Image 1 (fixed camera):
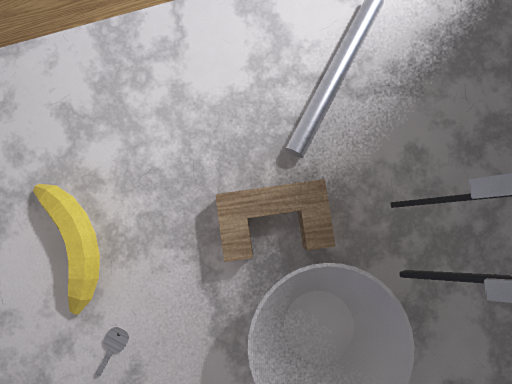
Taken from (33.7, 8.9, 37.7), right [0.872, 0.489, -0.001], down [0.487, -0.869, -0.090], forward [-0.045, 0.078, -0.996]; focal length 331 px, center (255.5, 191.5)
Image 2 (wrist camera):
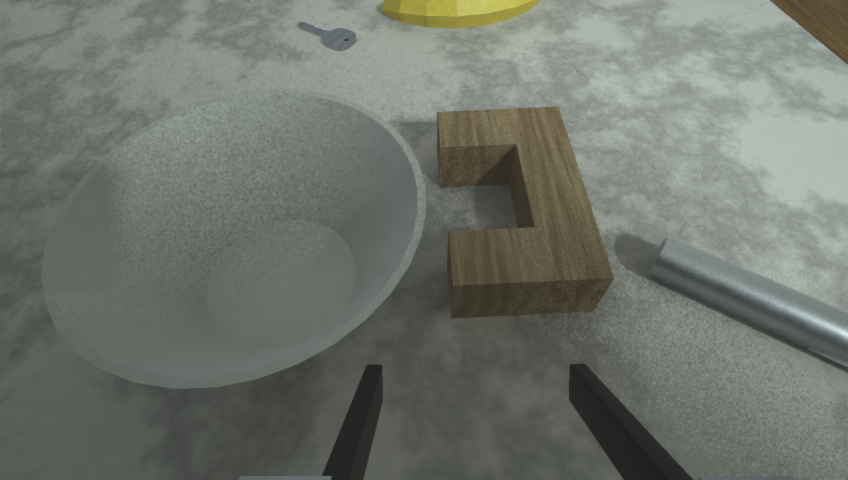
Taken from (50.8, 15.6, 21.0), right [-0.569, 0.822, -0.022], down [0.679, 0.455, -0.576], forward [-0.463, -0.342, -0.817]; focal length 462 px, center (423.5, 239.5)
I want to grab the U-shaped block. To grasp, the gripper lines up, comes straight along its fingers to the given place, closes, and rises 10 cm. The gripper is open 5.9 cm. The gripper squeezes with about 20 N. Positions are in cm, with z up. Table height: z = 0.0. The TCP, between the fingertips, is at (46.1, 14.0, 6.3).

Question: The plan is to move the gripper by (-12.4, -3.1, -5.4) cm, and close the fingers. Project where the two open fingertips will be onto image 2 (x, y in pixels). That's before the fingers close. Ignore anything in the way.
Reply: (483, 201) and (588, 200)

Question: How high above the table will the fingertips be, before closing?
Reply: 0.8 cm

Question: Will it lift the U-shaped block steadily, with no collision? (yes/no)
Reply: yes

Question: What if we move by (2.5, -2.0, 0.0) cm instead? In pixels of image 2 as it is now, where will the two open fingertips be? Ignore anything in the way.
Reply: (282, 411) and (473, 411)

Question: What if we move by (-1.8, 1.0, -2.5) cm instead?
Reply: (440, 380) and (598, 379)
